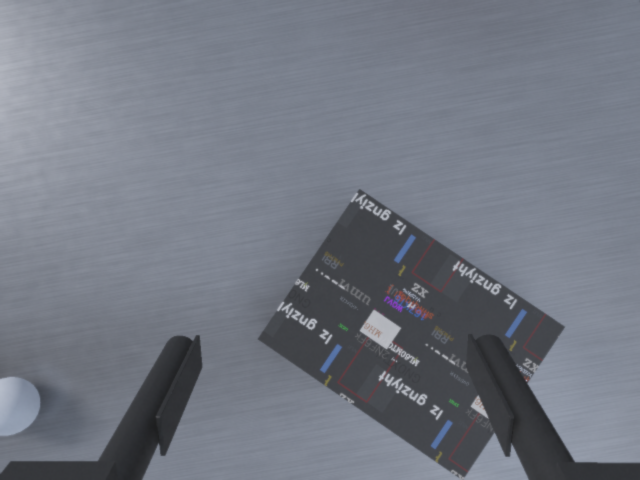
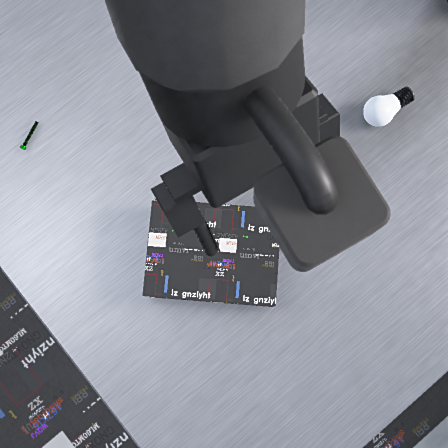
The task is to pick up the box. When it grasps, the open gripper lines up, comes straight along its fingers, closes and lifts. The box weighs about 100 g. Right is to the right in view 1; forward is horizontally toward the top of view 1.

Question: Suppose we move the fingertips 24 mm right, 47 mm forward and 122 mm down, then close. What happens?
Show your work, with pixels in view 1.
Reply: Open fingertips: (308, 216) and (456, 215)
Their height above the table: 33 mm
Way in: clear.
The fingers overlap it by 10 mm from their tips.
They meet a corner or a slope.
That's too steep for friction to hold.
Answer: It slips out as the fingers close.
